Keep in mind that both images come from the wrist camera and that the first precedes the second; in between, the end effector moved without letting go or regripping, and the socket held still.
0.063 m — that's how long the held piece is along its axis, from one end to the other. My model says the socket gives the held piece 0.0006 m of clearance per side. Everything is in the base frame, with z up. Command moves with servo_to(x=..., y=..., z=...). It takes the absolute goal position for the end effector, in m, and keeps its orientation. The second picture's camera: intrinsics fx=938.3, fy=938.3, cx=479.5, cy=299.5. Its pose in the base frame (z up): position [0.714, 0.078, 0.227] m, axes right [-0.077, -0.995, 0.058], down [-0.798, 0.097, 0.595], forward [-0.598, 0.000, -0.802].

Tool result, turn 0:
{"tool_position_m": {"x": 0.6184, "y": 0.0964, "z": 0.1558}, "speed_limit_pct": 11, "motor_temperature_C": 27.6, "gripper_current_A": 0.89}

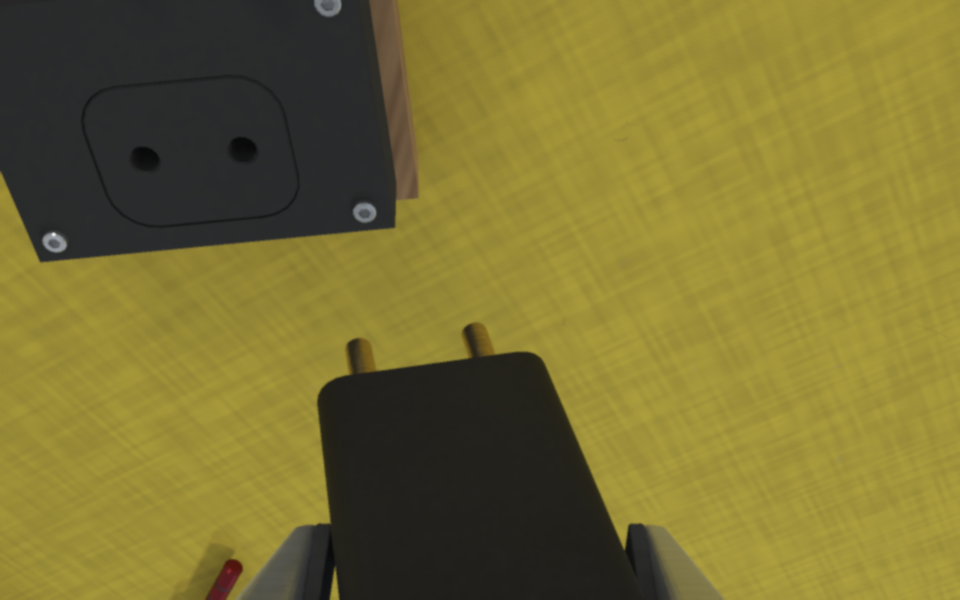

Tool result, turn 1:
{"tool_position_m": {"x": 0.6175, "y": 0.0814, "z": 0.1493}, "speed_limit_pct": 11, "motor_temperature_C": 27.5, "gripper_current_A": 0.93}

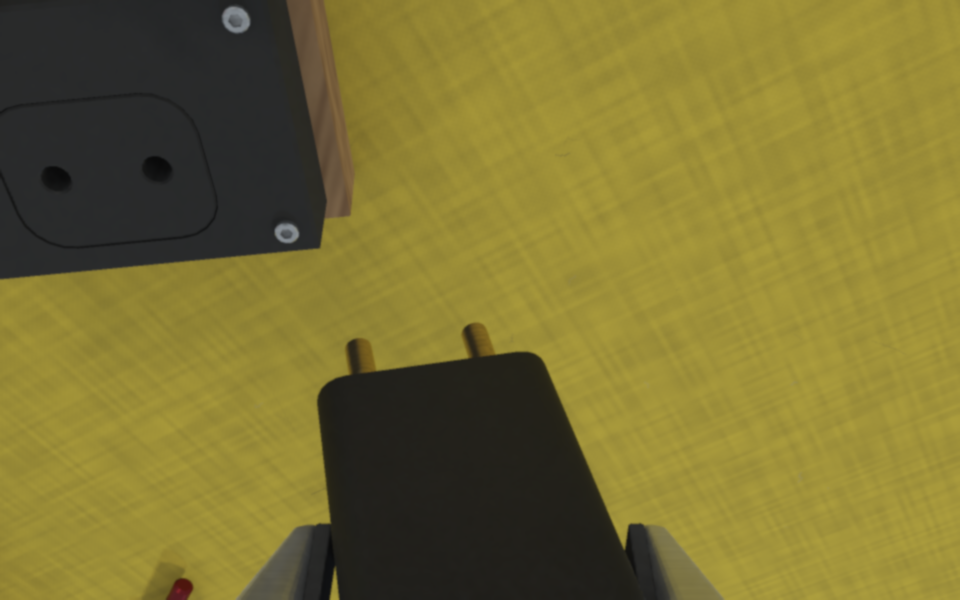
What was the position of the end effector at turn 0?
{"x": 0.6184, "y": 0.0964, "z": 0.1558}
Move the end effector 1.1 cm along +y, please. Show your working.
Now at {"x": 0.6175, "y": 0.0814, "z": 0.1493}
Move by {"x": 0.0000, "y": 0.0110, "z": 0.0000}
x: 0.6175 + 0.0000 = 0.6175
y: 0.0814 + 0.0110 = 0.0924
z: 0.1493 + 0.0000 = 0.1493
Answer: servo_to(x=0.6175, y=0.0924, z=0.1493)
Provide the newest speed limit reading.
11%
